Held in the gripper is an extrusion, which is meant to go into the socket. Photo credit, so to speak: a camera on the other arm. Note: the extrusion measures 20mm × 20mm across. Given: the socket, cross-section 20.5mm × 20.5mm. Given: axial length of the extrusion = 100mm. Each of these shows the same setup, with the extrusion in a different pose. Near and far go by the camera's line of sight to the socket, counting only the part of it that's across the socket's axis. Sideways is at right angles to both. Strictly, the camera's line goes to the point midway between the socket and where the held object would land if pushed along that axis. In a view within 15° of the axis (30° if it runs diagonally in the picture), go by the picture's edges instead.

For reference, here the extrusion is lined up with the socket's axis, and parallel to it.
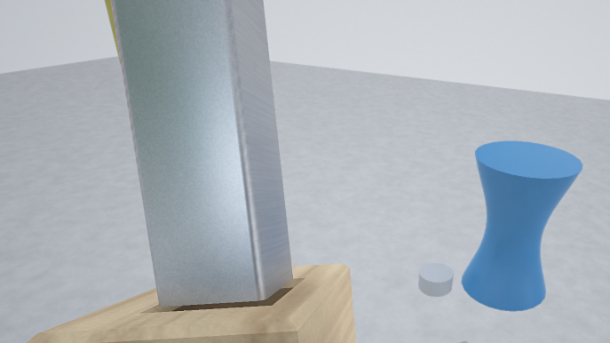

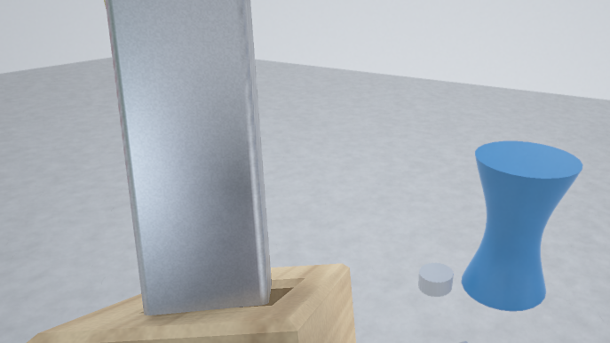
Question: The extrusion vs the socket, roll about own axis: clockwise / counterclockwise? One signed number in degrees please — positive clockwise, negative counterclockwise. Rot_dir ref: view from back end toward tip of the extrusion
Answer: -16

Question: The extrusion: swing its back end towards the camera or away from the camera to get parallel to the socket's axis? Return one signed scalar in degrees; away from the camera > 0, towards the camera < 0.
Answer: 1

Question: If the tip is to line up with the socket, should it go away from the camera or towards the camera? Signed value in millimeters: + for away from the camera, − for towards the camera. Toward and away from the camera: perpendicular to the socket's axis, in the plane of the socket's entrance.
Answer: 4

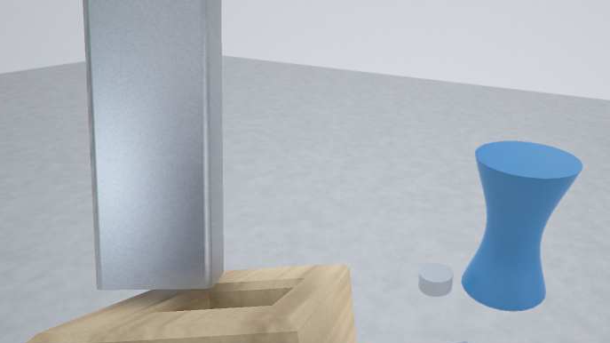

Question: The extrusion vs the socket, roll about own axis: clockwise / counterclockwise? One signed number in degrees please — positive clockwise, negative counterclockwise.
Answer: -17

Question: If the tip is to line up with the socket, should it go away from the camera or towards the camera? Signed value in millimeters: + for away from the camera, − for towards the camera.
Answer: -11

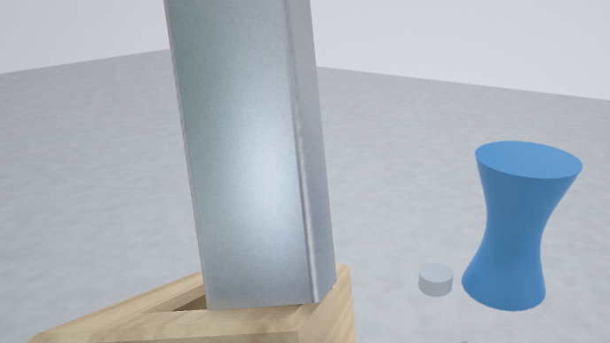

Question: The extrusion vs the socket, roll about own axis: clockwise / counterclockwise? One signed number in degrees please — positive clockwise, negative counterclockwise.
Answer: -1

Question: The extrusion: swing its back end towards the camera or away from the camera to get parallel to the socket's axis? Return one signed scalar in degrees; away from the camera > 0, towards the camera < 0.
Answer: -1

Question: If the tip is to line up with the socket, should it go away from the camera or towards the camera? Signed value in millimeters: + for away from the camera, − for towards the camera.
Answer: 8

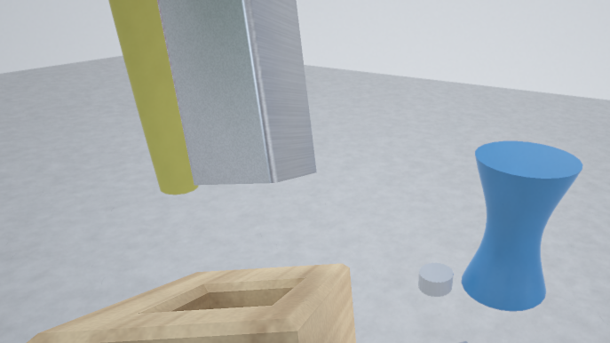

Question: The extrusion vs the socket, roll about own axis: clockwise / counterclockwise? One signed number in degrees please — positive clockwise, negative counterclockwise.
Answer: 14

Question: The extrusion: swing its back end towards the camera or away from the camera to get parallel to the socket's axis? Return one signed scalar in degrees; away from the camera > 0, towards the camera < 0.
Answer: 7

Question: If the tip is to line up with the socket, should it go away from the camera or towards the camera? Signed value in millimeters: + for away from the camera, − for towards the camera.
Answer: -12
